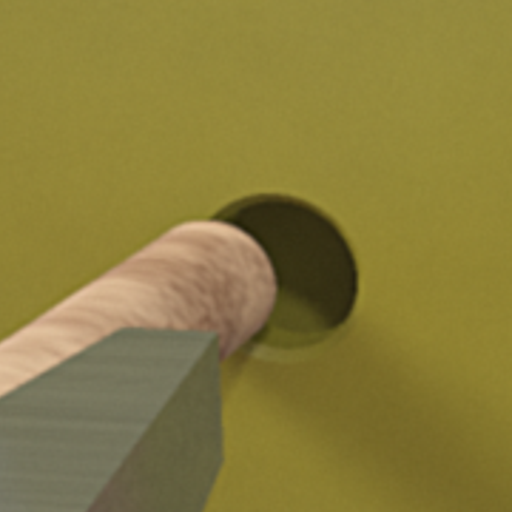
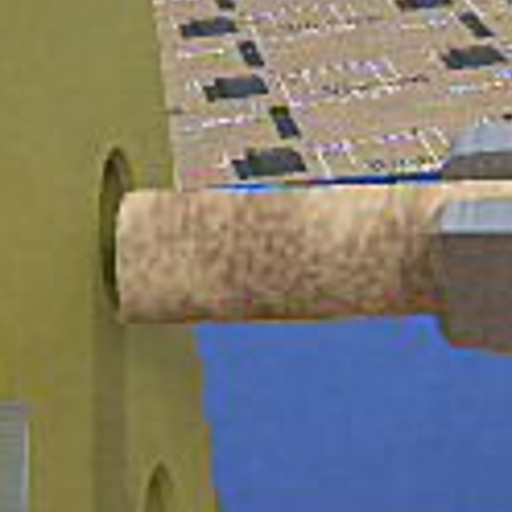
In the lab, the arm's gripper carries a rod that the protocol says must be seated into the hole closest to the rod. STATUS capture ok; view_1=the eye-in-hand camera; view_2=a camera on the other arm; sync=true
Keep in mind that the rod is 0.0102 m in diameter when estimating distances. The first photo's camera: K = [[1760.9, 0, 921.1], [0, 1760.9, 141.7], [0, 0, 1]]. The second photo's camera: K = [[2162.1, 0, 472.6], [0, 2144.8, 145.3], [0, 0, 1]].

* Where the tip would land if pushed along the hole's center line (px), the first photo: [219, 276]
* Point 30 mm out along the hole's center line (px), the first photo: [93, 424]
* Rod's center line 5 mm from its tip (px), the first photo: [183, 304]
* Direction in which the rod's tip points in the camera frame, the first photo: [0.03, -0.24, 0.97]
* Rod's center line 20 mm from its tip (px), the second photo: [392, 250]
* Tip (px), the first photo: [210, 283]
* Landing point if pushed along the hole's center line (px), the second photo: [109, 258]
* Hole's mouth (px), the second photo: [121, 235]
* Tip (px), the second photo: [131, 257]
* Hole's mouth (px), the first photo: [277, 278]
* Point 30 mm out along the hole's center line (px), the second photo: [503, 217]
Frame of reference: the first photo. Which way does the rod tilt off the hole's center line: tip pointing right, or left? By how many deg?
0.0°
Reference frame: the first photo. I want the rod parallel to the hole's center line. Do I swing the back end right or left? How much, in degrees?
0.0°
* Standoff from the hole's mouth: 1.7 mm
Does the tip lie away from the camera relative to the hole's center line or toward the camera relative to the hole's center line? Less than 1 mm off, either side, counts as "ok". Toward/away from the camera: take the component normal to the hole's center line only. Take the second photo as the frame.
Toward
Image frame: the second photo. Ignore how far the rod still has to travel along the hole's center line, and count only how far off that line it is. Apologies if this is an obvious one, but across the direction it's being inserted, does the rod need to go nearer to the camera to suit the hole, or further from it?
further
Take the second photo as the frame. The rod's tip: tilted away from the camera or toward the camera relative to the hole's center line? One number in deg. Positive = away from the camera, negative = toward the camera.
-0.4
